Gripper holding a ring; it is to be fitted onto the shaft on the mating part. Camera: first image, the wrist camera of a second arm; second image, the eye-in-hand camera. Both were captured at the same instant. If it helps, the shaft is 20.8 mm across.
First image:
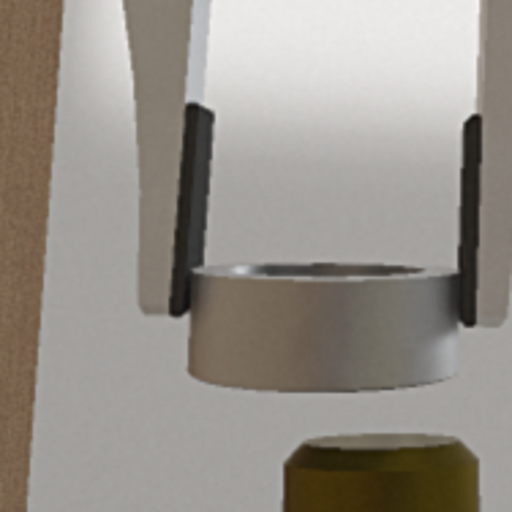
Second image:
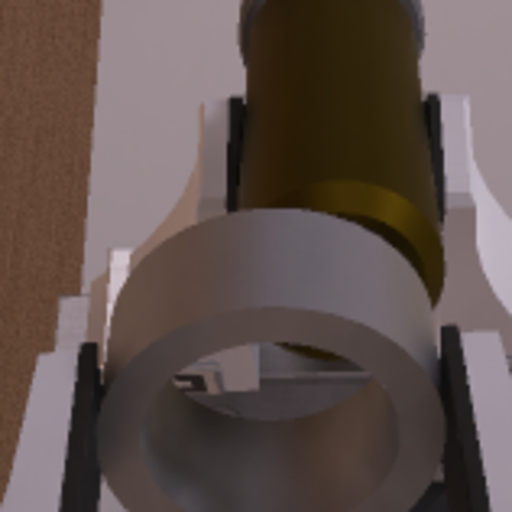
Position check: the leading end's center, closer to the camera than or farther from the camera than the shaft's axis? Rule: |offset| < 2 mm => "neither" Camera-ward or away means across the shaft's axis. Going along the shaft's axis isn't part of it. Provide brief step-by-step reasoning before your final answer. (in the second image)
The second image: leading end at (272, 332), shaft at (339, 287)
The first image: leading end at (324, 370), shaft at (382, 440)
Let g be the gap along the axis, d the offset away from the second image's camera, and s the offset to the right in the second image
s ≈ -6.3 mm
In the second image it looks 3.4 mm out along the axis: 0.65 g + 0.76 d + 0.02 s = 3.4
In the first image it looks 7.2 mm out along the axis: 1.0 g - 0.09 d = 7.2
Solving: g = 7.1 mm, d = -1.4 mm
Answer: neither
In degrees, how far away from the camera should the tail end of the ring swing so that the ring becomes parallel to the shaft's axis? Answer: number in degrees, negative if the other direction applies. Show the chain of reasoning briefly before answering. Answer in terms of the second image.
Leading end at (272, 332)
10 mm back along its center line: (271, 431)
If it were straight, that would be at (269, 421)
The difference has a component of 10.7 px farther from the camera
At about 9.75 px/mm, that's 10.7 / 9.75 = 1.1 mm
Its tail end leans asin(1.1 / 10) = 6° that way, so its leading end points closer to the camera
Answer: -6
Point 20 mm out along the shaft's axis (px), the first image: (383, 249)
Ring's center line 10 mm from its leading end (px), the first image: (327, 277)
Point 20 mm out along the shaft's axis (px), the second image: (345, 461)
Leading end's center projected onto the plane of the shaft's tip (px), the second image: (274, 276)
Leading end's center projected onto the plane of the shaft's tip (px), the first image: (323, 440)
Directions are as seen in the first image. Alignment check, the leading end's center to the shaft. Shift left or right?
Right
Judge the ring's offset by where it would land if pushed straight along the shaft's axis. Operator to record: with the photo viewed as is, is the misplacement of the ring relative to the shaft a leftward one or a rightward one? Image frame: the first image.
Leftward
